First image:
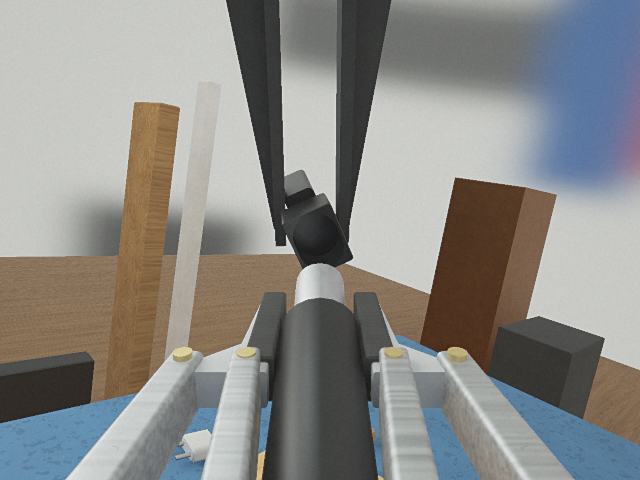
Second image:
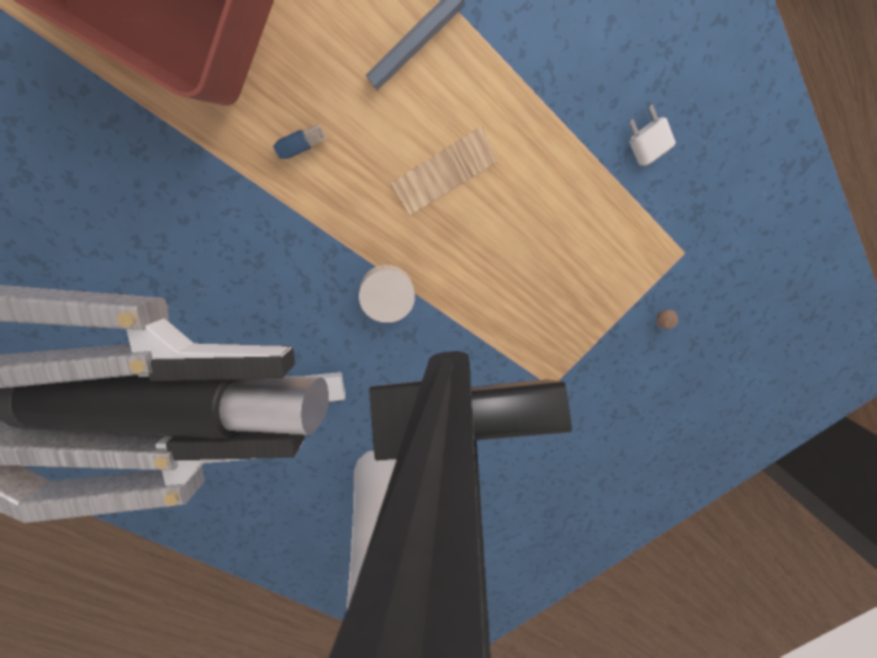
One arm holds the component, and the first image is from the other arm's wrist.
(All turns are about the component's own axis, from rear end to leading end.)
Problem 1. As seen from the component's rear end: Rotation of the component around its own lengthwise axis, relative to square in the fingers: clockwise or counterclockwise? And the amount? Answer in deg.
clockwise, 23°

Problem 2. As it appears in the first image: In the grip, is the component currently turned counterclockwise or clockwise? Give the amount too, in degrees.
counterclockwise, 23°

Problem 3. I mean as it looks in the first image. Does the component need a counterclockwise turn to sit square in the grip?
no
